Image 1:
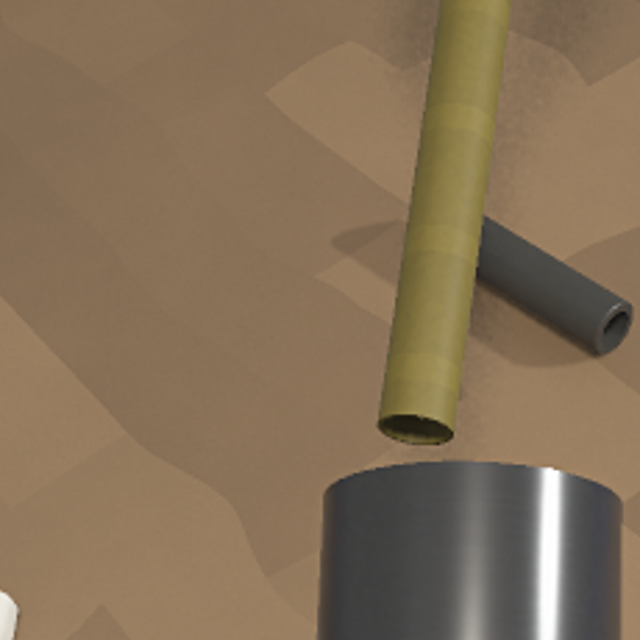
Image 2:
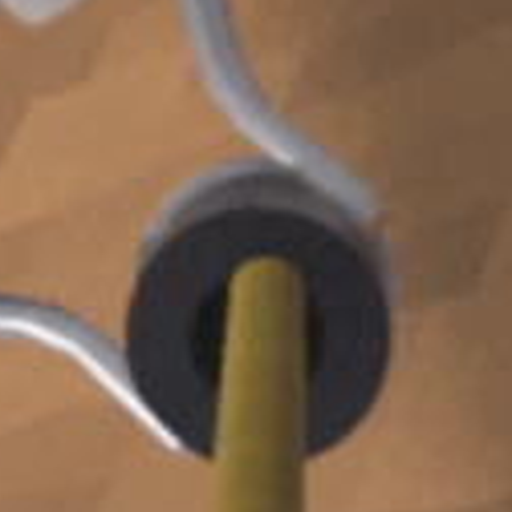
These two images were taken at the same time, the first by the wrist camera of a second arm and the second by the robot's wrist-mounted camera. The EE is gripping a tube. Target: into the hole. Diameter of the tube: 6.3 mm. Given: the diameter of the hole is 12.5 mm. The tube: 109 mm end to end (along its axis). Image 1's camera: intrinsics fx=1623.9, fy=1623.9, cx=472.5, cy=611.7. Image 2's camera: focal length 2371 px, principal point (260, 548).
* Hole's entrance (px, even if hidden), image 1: (472, 505)
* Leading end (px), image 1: (415, 430)
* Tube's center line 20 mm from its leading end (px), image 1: (446, 212)
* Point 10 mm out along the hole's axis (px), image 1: (476, 388)
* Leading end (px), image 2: (267, 291)
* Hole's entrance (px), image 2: (257, 340)
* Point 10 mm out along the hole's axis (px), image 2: (255, 359)
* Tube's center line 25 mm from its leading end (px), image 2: (263, 375)
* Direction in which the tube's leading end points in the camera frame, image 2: [0.02, -0.37, 0.93]
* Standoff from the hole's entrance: 5.5 mm
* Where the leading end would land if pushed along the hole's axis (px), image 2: (269, 282)
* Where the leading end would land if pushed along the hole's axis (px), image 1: (412, 495)
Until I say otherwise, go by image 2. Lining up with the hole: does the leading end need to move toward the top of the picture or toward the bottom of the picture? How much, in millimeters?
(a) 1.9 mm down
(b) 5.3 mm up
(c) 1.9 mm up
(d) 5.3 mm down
d
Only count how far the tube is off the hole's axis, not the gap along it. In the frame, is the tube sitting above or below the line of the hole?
Above
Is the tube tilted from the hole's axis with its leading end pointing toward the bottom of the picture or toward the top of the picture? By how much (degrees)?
7° up
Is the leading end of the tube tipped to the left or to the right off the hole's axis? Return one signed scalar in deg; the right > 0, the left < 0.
0
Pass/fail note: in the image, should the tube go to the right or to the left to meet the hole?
To the left
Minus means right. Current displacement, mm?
-1.0 mm
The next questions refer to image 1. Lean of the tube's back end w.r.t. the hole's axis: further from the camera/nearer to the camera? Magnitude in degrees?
4° further
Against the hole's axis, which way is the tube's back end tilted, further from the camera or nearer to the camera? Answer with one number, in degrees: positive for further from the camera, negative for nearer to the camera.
4
